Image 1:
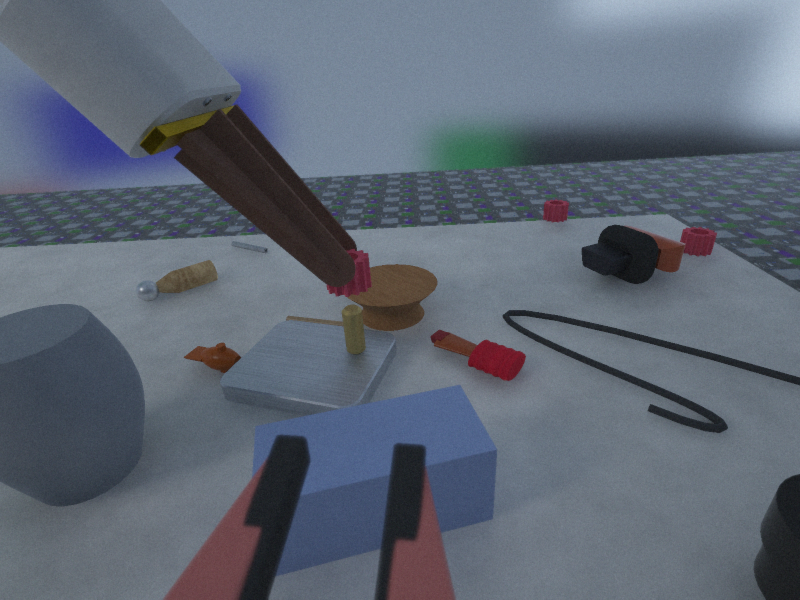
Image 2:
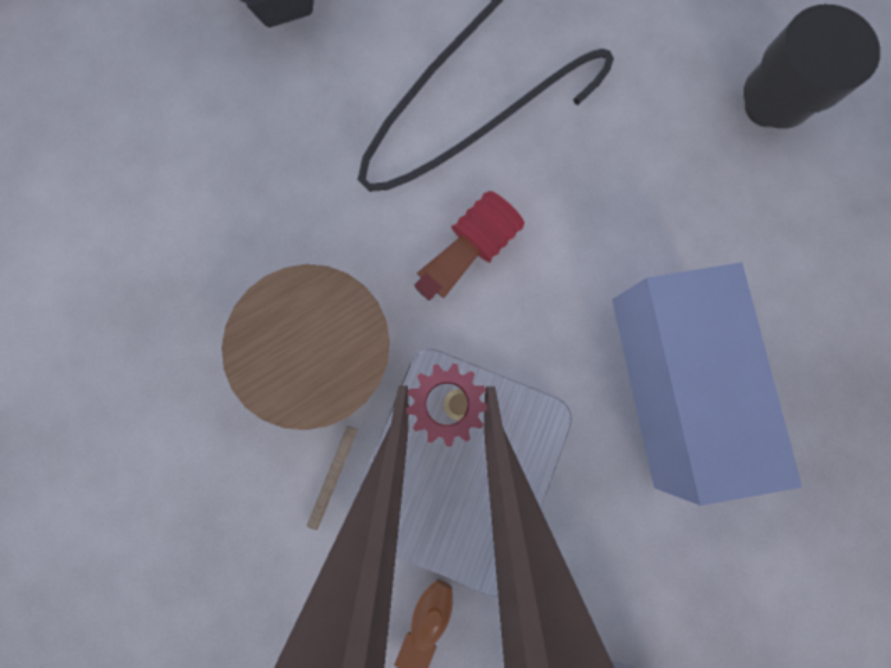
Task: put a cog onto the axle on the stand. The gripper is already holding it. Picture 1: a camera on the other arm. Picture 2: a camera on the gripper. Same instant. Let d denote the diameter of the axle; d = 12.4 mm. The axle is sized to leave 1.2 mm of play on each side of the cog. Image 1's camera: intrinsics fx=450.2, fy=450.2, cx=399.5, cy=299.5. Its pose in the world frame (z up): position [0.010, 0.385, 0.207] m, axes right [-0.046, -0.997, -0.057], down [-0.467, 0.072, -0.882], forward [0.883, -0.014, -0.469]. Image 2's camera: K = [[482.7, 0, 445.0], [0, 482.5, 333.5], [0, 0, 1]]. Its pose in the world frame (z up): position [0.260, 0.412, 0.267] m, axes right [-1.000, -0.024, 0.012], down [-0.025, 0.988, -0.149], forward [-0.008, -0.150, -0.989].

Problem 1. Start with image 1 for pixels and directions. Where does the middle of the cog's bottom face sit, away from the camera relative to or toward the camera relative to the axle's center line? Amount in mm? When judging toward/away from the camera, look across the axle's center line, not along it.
5.1 mm away
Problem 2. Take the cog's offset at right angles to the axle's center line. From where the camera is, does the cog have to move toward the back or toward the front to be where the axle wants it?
front
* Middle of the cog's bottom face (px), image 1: [349, 286]
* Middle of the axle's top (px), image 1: [351, 307]
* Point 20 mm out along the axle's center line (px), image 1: [347, 278]
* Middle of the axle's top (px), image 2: [459, 404]
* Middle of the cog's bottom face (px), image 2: [446, 404]
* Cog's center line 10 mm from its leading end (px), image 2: [447, 404]
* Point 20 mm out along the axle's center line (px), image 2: [461, 404]
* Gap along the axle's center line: 11.8 mm
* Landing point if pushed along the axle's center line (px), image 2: [446, 404]
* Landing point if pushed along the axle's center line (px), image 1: [351, 303]
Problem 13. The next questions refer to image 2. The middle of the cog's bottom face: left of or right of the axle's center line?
Left
